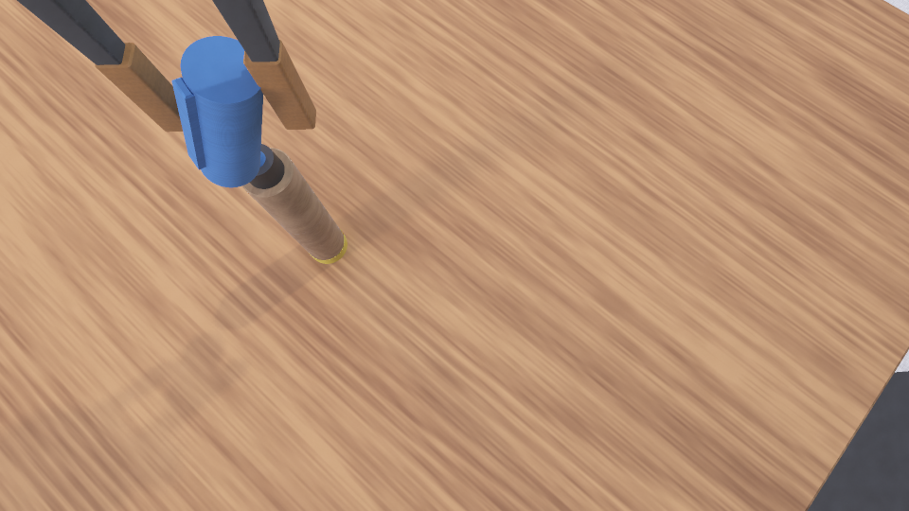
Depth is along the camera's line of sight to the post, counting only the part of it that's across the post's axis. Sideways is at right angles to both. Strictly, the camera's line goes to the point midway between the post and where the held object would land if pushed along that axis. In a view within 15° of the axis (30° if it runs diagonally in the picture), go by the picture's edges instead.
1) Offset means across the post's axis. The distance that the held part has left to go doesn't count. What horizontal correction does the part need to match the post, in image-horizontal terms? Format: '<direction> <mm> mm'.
right 7.4 mm

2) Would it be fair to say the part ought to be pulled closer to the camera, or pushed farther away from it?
pushed

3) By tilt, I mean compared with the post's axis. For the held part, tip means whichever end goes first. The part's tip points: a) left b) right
a
